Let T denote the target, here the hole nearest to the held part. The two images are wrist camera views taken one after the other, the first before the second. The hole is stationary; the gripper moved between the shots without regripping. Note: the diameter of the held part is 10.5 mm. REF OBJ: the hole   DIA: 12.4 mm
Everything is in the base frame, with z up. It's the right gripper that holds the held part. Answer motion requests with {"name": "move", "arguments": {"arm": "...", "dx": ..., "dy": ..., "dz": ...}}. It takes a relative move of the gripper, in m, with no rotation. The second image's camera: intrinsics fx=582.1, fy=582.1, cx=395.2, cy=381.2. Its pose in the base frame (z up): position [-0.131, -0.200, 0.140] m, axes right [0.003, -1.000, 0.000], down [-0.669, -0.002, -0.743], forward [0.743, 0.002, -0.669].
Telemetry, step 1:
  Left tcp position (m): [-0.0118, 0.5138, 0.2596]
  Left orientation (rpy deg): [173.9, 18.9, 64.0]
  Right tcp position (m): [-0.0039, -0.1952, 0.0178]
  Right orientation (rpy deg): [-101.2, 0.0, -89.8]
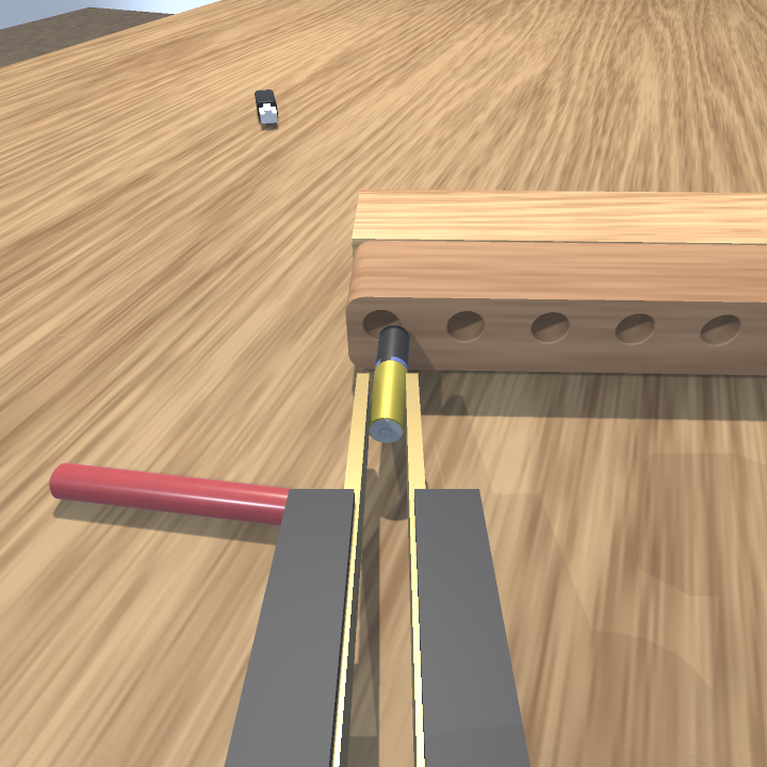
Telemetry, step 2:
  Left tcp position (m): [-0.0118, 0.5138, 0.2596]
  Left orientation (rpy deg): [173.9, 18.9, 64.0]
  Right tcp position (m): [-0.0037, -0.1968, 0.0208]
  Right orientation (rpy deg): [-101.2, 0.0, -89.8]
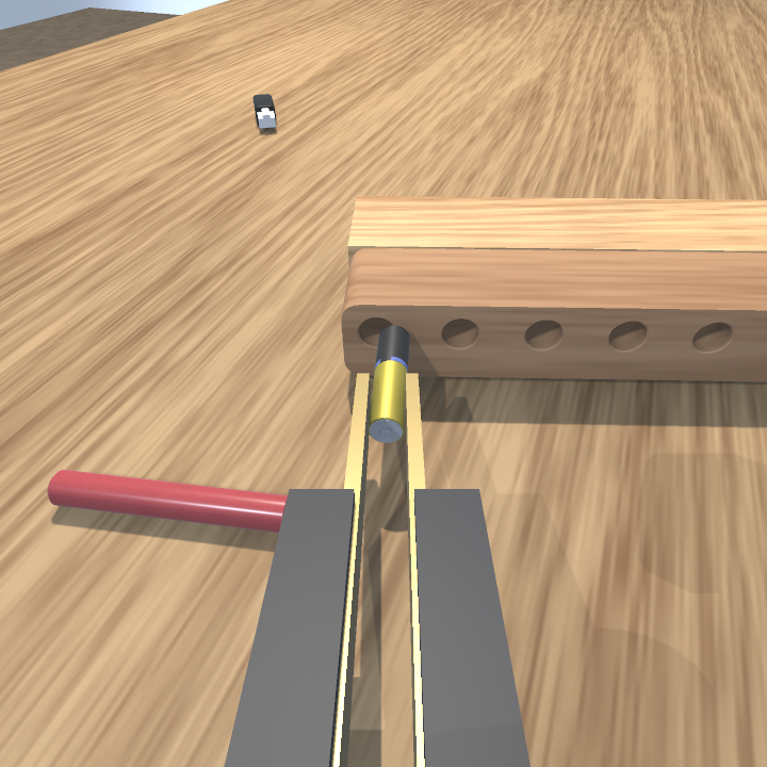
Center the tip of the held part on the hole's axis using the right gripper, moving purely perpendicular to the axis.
{"name": "move", "arguments": {"arm": "right", "dx": 0.0001, "dy": 0.0060, "dz": -0.0006}}
